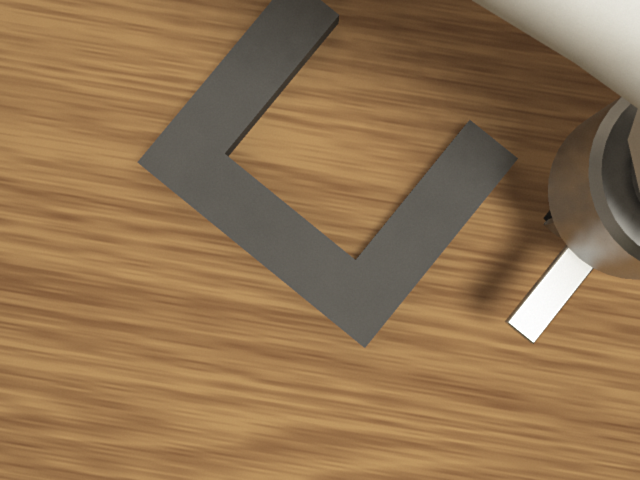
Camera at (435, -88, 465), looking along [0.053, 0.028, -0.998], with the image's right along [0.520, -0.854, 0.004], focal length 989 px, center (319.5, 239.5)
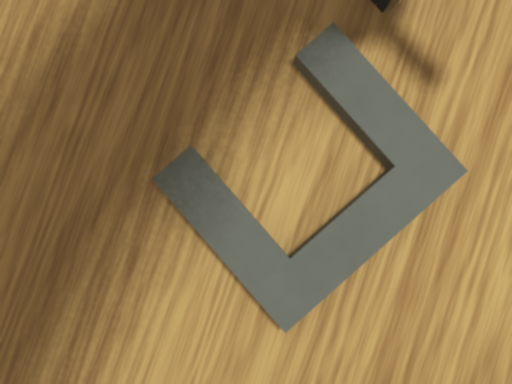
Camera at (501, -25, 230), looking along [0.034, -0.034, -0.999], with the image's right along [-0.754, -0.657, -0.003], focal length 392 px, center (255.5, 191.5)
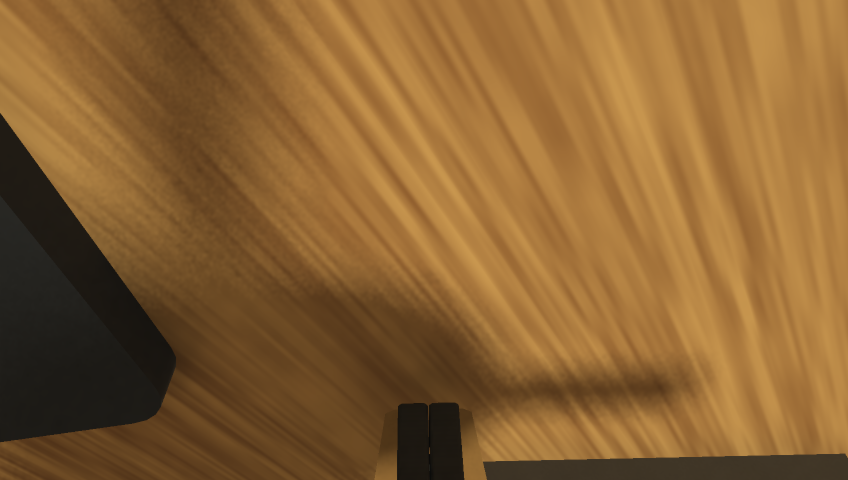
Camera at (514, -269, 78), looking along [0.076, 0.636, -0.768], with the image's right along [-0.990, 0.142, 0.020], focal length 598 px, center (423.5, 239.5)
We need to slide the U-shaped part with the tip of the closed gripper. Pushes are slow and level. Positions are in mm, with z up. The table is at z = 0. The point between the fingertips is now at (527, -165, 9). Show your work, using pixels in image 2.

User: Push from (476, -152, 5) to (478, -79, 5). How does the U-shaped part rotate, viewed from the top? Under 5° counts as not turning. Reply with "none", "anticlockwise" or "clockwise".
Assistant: Center of mass: (320, 190)
Path: (433, 75) to (349, 167)
Looking along the push, its line passes 4 mm left of the center of mass.
That leaves almost no lever to turn it.
Answer: none
